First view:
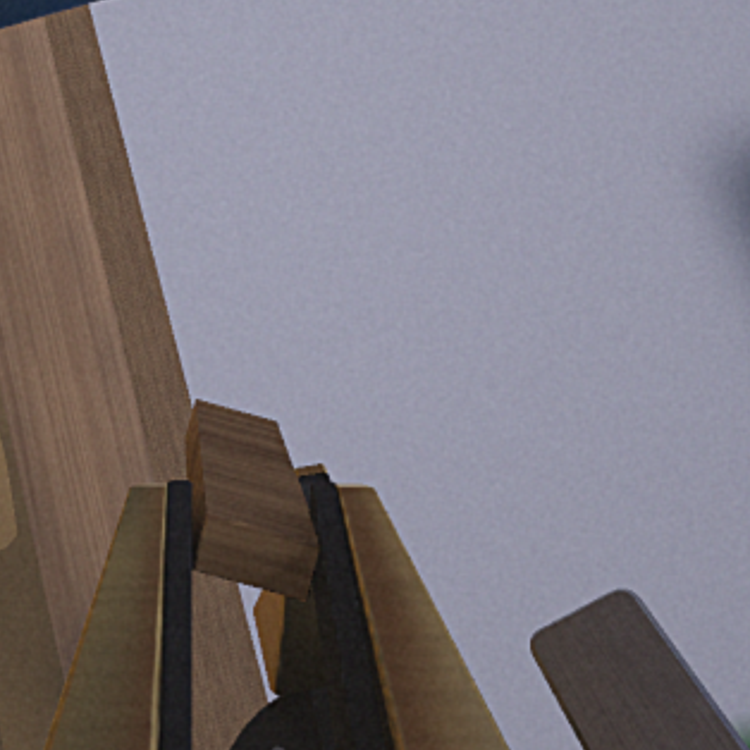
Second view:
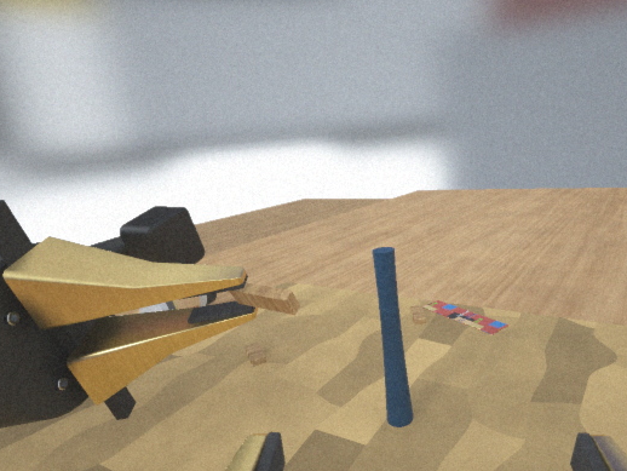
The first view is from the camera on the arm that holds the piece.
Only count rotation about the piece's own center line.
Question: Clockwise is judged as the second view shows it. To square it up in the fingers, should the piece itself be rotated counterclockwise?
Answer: No
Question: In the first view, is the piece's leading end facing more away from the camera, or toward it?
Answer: Away
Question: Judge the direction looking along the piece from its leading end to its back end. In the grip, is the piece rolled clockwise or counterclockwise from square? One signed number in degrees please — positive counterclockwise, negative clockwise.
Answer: 16
